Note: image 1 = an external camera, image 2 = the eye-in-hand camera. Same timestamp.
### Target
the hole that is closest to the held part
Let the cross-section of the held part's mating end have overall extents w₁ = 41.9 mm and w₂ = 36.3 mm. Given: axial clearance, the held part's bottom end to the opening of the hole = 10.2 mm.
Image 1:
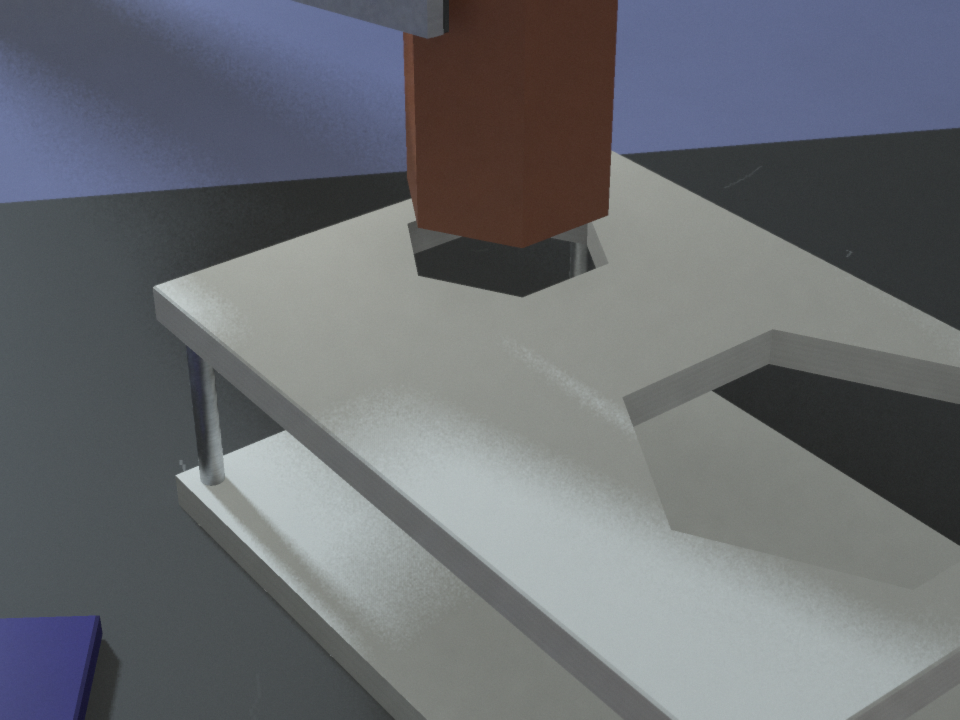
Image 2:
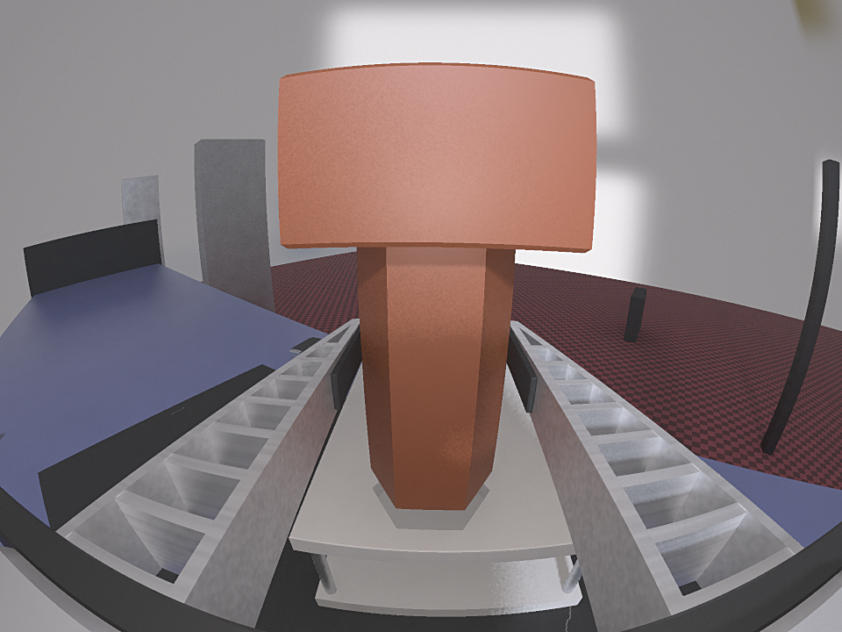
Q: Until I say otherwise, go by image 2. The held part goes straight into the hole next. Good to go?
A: Yes. It's lined up and straight, so push it straight in.
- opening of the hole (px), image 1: (505, 243)
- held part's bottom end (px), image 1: (505, 196)
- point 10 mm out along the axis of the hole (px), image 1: (506, 197)
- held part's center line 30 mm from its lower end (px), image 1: (506, 50)
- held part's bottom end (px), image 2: (431, 470)
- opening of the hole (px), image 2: (431, 490)
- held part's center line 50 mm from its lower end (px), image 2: (434, 335)
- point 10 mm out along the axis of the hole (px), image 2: (431, 470)
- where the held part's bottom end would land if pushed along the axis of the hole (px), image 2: (431, 491)
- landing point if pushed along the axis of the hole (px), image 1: (505, 242)
